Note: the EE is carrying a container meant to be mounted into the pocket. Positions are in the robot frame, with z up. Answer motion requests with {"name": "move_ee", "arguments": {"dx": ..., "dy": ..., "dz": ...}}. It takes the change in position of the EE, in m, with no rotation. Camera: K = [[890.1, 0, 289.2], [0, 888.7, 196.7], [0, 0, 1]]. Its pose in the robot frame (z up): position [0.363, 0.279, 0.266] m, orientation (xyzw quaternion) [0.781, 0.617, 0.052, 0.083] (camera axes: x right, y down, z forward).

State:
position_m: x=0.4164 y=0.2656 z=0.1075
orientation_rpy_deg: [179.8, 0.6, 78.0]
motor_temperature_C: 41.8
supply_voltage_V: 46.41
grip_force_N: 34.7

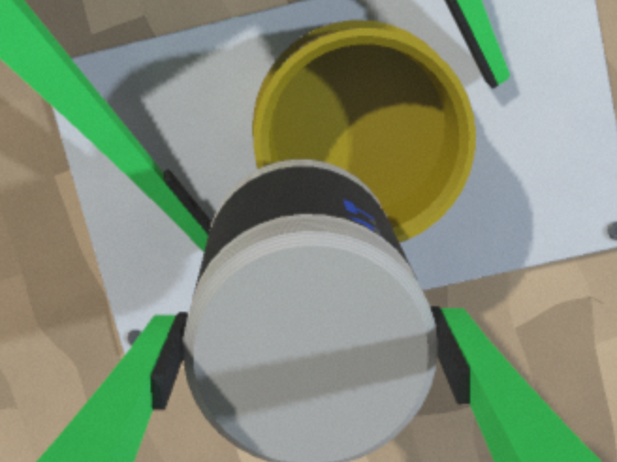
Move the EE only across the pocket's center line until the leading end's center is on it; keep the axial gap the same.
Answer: {"name": "move_ee", "arguments": {"dx": -0.0210, "dy": 0.0210, "dz": 0.0000}}
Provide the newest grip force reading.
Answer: 34.7 N
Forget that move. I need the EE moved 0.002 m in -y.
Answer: {"name": "move_ee", "arguments": {"dx": 0.0000, "dy": -0.0020, "dz": 0.0000}}
